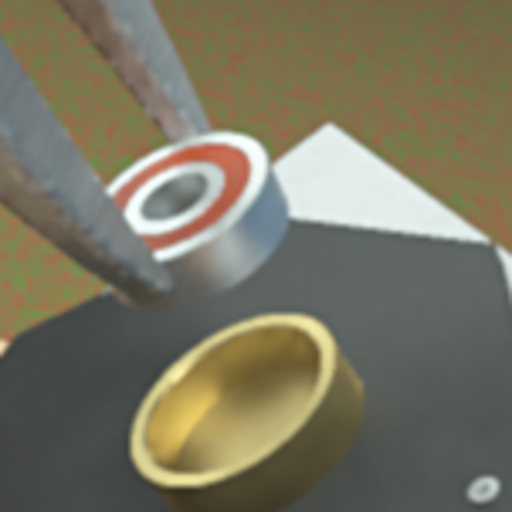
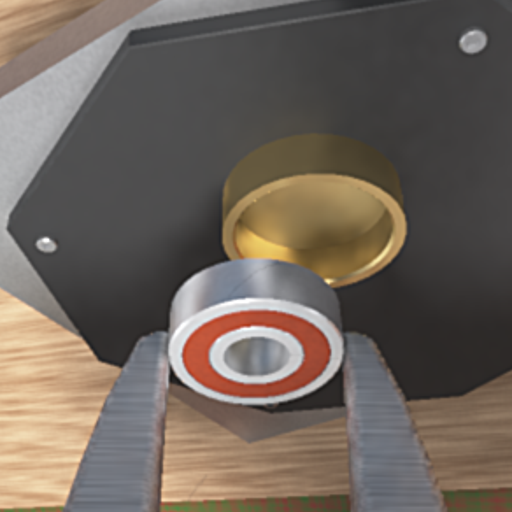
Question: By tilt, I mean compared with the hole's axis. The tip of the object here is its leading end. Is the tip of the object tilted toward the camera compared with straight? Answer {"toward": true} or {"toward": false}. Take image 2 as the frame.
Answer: {"toward": false}
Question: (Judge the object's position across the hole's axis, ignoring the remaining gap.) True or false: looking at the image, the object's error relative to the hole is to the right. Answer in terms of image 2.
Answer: False
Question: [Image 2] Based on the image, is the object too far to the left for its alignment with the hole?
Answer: Yes
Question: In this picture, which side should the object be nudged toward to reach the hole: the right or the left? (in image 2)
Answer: It should be nudged toward the right.
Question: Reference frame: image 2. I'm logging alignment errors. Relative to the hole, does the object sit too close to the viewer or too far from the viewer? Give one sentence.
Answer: It sits too close to the viewer.
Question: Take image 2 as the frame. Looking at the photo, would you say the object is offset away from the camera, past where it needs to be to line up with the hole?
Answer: No
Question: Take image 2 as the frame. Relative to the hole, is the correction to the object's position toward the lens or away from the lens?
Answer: Away from the lens
